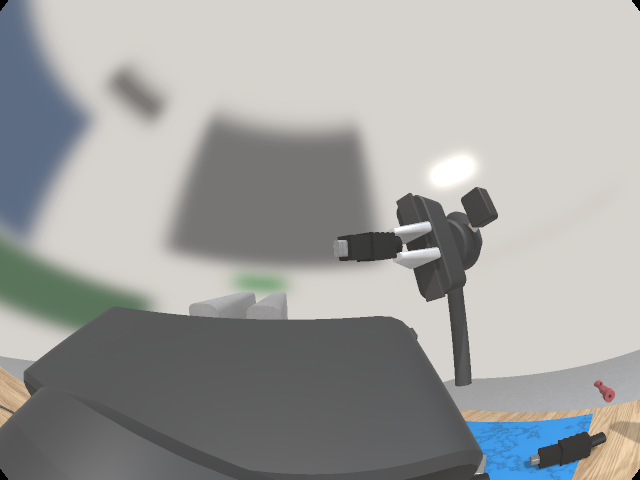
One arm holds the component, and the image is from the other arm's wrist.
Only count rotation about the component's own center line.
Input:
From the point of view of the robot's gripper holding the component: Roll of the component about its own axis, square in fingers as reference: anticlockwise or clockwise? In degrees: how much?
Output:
17° anticlockwise

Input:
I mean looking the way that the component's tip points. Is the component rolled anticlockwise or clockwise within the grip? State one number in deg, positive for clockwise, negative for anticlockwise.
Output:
-17

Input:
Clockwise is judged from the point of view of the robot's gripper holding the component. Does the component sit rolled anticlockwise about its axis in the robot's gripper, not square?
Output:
yes
